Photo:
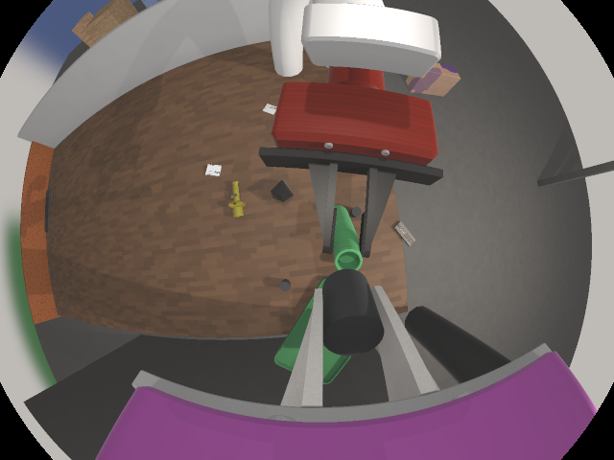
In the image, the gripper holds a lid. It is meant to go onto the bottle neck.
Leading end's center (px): (345, 288)
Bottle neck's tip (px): (348, 261)
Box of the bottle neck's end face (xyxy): [334, 249, 362, 273]
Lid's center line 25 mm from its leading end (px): (352, 329)
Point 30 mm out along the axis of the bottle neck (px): (355, 294)
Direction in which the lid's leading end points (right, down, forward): [0.06, -0.33, 0.94]
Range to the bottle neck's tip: 12.0 cm
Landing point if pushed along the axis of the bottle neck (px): (341, 259)
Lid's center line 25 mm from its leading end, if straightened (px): (350, 329)
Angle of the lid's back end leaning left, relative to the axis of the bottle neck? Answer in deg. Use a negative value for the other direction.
-1
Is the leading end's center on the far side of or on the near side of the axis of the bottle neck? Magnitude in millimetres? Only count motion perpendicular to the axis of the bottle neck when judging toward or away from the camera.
Near side, 2 mm
